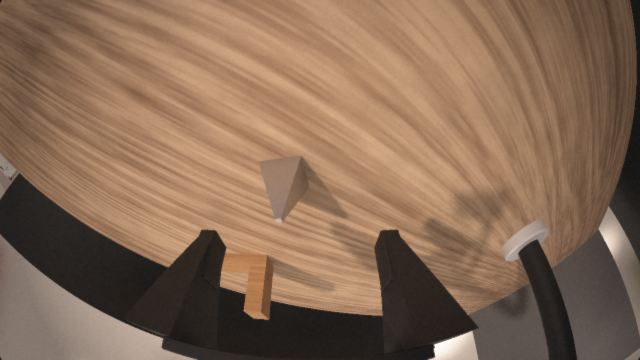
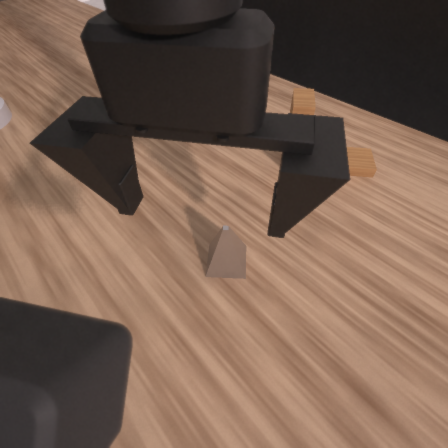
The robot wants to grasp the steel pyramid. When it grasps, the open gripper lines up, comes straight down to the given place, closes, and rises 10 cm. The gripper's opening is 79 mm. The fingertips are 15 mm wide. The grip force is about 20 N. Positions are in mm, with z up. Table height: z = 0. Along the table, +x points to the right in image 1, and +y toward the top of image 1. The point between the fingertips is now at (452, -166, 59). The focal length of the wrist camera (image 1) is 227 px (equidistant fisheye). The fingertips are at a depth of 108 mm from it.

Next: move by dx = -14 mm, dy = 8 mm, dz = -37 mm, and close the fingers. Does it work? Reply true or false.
false

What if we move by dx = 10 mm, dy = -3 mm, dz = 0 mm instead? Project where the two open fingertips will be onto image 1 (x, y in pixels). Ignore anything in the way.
(240, 243) and (393, 241)

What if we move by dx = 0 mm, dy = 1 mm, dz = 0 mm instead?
(221, 238) and (377, 238)
